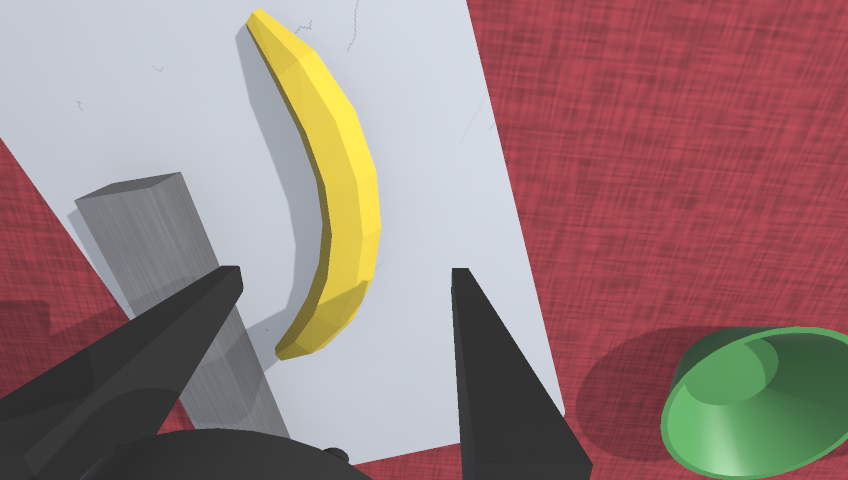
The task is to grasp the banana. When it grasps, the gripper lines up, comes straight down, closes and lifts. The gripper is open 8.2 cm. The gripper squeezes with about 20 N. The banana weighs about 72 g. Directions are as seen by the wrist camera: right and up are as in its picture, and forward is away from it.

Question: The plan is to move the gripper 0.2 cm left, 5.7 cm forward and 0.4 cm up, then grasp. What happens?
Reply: It's held firmly, and lifts cleanly.
